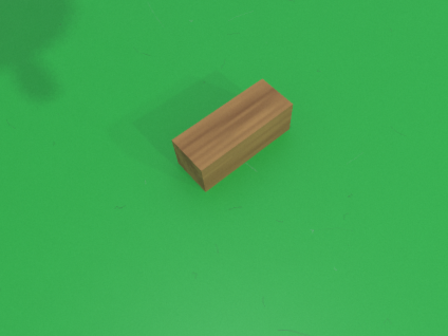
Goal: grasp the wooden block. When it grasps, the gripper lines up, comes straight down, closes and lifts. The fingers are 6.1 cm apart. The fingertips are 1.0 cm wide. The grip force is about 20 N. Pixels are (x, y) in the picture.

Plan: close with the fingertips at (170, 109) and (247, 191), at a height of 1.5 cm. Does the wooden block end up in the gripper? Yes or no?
Yes
